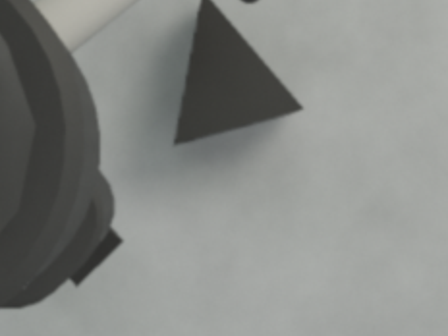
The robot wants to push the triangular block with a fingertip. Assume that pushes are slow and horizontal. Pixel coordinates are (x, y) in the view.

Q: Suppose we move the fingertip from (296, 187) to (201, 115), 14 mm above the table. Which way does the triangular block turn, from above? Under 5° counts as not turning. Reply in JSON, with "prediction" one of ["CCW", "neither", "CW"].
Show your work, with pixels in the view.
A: In the view, it goes mostly left.
The center of mass is at (223, 85).
The push's line passes below the center of mass.
Pushing left, below the center of mass, turns it clockwise.
Answer: {"prediction": "CW"}
